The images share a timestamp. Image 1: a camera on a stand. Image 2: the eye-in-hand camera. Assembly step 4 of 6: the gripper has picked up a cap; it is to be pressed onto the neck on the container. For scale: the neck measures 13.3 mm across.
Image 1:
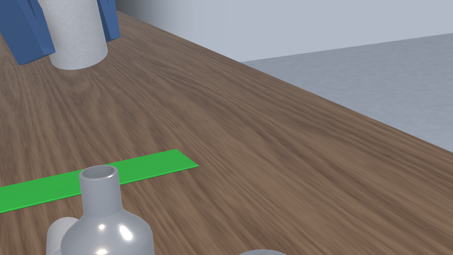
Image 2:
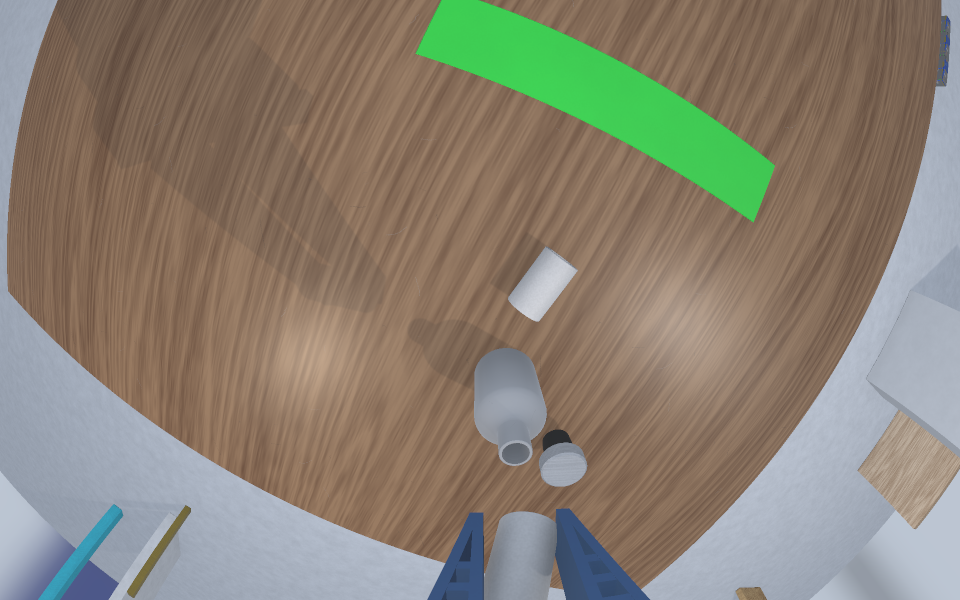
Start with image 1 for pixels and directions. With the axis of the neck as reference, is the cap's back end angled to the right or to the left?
Left
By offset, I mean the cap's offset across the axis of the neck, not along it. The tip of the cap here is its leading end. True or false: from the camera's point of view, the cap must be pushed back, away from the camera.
False
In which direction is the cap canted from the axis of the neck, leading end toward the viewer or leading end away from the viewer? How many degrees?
Away, 17°
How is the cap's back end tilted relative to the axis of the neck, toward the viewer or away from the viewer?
Toward
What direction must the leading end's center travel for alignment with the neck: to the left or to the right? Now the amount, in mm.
Right, 1 mm
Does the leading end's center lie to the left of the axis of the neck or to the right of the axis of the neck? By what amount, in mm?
Left, 1 mm
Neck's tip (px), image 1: (98, 171)
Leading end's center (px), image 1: (79, 56)
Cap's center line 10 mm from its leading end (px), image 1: (72, 28)
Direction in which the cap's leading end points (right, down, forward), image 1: [0.08, 0.81, 0.58]
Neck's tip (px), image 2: (515, 453)
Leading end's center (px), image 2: (528, 526)
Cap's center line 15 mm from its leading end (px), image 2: (519, 568)
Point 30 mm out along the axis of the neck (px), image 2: (523, 510)
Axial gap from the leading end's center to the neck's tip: 40 mm
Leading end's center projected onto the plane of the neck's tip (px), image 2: (517, 448)
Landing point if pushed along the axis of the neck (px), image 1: (94, 169)
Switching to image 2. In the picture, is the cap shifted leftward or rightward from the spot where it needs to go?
It's shifted rightward.
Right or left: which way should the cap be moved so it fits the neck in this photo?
left
